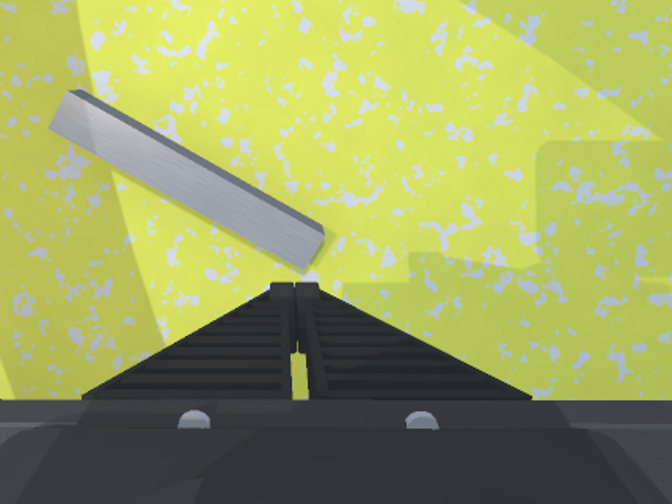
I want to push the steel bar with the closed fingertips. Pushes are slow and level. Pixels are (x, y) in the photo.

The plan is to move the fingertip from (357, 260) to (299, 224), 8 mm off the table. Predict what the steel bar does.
It slides along with almost no turn.
